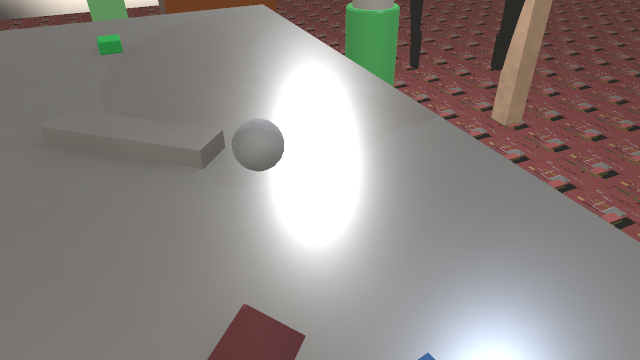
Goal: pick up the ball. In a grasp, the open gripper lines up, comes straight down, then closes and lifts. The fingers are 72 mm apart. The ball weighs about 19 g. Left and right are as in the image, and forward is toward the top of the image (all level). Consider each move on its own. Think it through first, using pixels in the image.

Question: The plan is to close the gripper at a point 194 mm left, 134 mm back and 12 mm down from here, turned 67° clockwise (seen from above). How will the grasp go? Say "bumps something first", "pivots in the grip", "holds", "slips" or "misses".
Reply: Open fingertips: (243, 122) and (251, 164)
Their height above the table: 16 mm
Way in: clear.
The fingers overlap it by 23 mm from their tips.
Width at the pads: 38 mm
Once gripped, the pads press on it head-on.
Weight: about 19 g
Center of mass: (258, 144), 8 mm horizontally from the middle of where it's gripped
The pads can hold that.
Answer: holds

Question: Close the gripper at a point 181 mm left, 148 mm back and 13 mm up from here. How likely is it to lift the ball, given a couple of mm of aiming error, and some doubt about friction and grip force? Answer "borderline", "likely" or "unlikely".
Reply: Open fingertips: (211, 116) and (307, 122)
Their height above the table: 41 mm
Way in: clear.
Between the pads: nothing. They close 2 mm short of it.
Answer: unlikely

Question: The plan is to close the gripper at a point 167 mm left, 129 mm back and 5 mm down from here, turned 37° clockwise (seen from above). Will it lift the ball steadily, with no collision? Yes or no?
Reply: Open fingertips: (253, 116) and (311, 145)
Their height above the table: 23 mm
Way in: clear.
The fingers overlap it by 8 mm from their tips.
They only catch its edge, so the first finger pushes it aside.
Answer: No
